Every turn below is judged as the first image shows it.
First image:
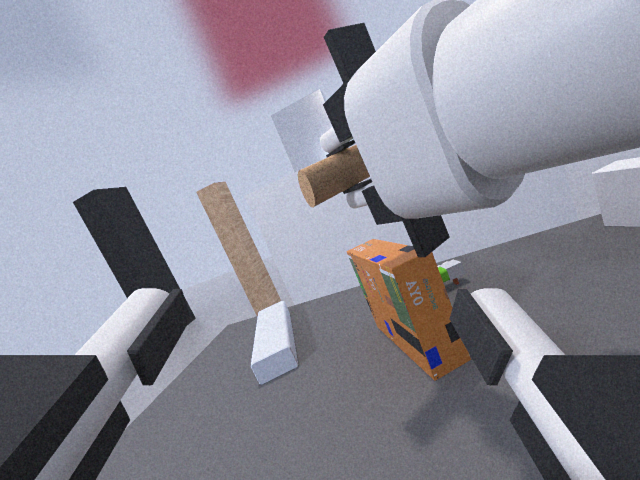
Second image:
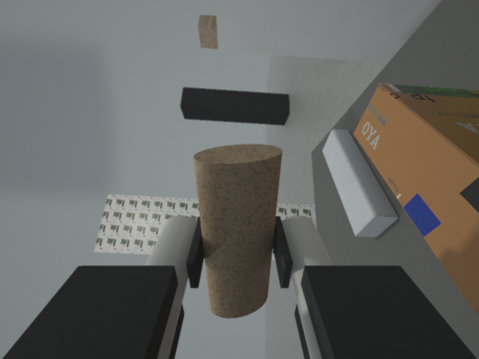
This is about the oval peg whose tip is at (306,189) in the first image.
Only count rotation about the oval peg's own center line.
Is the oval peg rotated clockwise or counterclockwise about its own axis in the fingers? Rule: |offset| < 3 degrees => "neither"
clockwise
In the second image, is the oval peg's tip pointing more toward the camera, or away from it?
away
